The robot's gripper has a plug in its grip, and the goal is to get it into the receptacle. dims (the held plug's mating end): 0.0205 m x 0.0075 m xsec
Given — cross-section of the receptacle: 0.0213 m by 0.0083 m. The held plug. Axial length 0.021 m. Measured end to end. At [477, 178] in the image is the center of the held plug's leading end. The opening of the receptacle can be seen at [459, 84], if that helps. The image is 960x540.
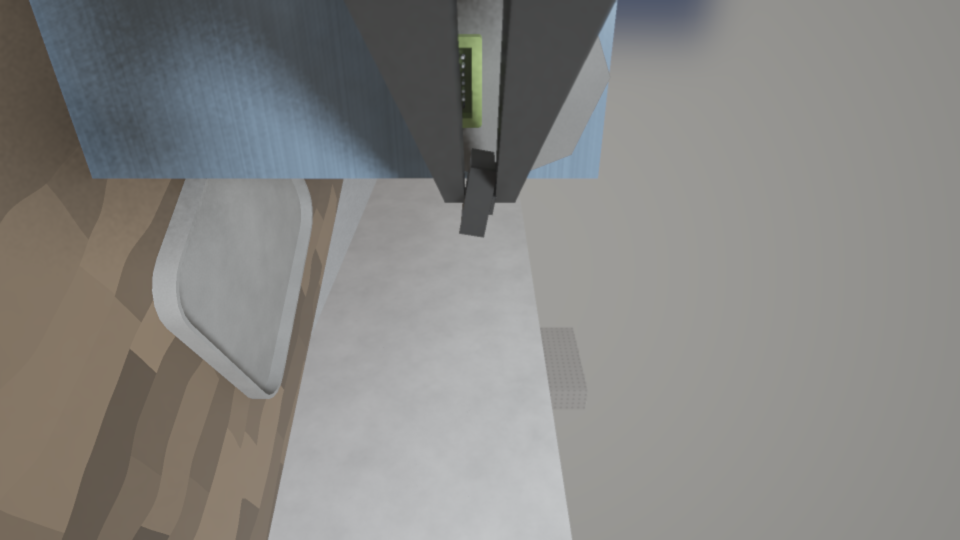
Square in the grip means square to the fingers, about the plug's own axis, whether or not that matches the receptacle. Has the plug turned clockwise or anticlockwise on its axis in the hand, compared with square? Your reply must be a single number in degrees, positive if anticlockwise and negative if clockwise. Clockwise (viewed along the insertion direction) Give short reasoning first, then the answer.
Across its leading end, its midline runs from [466, 176] to [488, 180]
Square in the fingers, that would run from [466, 178] to [488, 178]
So it's rolled about 10° clockwise
Answer: -10
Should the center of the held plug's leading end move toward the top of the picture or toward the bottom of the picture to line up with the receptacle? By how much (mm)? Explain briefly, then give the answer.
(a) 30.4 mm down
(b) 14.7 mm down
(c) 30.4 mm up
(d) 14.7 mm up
Leading end at [477, 178], receptacle at [459, 84]
Gap along the axis ≈ 1.6 mm
Pushed straight in, it lands at [477, 177]
Its miss has a component of 93.0 px toward the bottom of the picture
Scale that way ≈ 3.06 px/mm
Offset = 93.0 / 3.06 = 30.4 mm
Answer: c
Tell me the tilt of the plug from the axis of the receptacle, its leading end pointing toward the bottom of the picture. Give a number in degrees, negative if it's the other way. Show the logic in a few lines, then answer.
Leading end at [477, 178]
20 mm back along its center line: [477, 202]
If it were straight, that would be at [477, 200]
The difference has a component of 2.1 px toward the bottom of the picture
At about 3.07 px/mm, that's 2.1 / 3.07 = 0.7 mm
Its tail end leans asin(0.7 / 20) = 2° that way, so its leading end points toward the top of the picture
Answer: -2
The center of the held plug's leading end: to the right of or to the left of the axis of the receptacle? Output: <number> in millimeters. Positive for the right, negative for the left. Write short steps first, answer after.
Leading end at [477, 178], receptacle at [459, 84]
Gap along the axis ≈ 1.6 mm
Pushed straight in, it lands at [477, 177]
Its miss has a component of 17.9 px to the right
Scale that way ≈ 3.06 px/mm
Offset = 17.9 / 3.06 = 5.8 mm
Answer: 5.8
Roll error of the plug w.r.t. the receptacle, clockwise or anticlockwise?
Clockwise
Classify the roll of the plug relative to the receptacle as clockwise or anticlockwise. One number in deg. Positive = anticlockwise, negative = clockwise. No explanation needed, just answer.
-10
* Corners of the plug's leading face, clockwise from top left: [472, 147], [494, 151], [483, 208], [462, 204]
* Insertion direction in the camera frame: [0.00, -0.48, 0.88]
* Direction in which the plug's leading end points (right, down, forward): [0.00, -0.51, 0.86]
